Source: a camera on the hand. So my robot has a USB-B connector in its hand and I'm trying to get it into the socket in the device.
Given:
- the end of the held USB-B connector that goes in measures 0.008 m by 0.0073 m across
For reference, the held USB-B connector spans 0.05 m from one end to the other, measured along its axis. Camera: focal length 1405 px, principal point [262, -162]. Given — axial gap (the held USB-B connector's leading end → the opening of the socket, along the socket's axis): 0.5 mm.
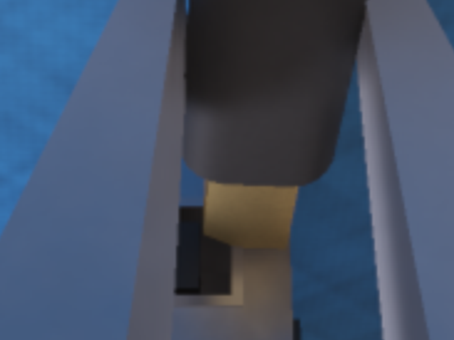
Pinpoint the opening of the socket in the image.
[187, 249]
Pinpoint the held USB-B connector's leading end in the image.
[244, 209]
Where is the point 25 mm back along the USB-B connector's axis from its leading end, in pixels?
[270, 33]
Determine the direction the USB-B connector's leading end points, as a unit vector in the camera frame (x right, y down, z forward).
[-0.09, 0.72, 0.68]
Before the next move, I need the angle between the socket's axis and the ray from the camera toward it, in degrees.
29°
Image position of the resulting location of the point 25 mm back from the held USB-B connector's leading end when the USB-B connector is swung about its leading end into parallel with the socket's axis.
[247, 38]
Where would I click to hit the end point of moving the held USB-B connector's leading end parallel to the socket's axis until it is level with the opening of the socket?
[244, 211]
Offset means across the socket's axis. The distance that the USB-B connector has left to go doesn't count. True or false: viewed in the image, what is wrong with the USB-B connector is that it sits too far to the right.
True
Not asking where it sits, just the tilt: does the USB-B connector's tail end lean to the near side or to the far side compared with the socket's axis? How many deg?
far side, 1°
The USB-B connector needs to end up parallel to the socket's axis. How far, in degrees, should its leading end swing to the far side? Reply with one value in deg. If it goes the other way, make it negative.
1
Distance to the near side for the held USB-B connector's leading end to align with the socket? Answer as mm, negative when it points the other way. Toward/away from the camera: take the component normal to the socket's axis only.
4
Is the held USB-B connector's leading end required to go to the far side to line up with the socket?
no
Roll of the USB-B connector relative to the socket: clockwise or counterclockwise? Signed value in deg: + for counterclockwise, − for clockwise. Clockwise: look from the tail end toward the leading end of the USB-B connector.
0
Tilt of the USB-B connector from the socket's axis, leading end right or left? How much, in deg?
left, 4°
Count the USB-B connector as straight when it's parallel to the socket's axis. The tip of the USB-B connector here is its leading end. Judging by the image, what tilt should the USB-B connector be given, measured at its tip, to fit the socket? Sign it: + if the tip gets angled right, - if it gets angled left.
4°
